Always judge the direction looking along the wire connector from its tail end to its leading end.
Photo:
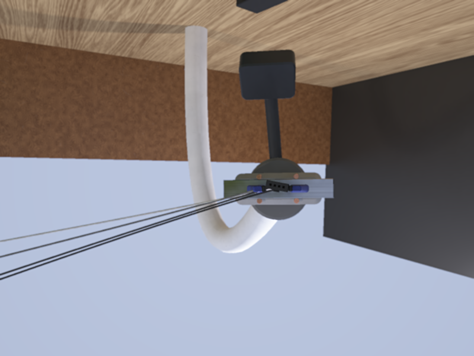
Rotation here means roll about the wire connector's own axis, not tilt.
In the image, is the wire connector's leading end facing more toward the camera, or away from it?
toward
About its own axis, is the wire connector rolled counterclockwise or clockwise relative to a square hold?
counterclockwise
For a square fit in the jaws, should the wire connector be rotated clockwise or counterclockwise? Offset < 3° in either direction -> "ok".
clockwise
